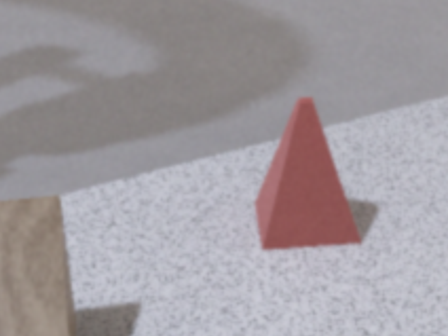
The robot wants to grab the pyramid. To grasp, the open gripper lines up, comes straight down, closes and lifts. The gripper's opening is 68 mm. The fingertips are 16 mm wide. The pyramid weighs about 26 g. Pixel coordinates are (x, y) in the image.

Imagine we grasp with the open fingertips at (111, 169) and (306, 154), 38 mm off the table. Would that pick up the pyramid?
No.
